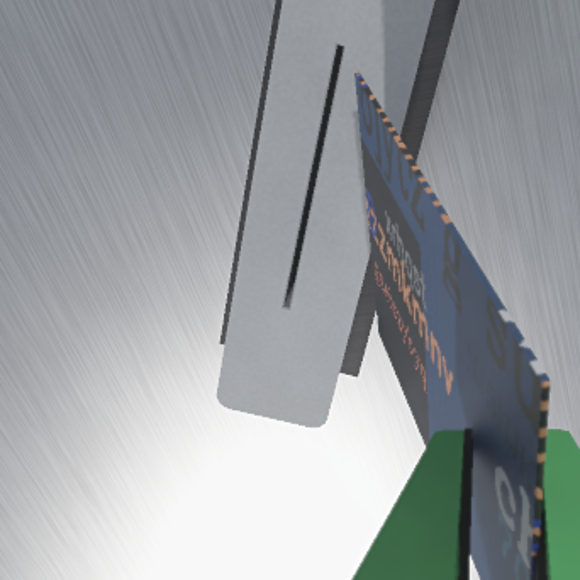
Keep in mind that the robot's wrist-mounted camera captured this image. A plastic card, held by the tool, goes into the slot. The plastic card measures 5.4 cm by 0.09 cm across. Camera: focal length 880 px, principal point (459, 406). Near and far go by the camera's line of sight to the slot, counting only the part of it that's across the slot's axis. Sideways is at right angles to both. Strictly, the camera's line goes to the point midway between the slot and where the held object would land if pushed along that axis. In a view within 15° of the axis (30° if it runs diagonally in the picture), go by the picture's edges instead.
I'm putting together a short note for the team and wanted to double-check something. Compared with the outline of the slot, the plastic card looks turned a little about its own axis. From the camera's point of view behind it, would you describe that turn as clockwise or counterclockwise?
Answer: Counterclockwise
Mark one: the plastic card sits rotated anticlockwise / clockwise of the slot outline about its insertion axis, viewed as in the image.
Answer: anticlockwise
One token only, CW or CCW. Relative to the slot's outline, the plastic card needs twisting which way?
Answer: CW
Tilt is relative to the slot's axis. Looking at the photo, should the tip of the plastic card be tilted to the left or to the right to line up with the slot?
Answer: To the right.
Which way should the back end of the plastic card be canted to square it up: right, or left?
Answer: It should be canted left.
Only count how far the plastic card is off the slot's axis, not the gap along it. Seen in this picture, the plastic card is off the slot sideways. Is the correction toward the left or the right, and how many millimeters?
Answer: Toward the left, 12.1 mm
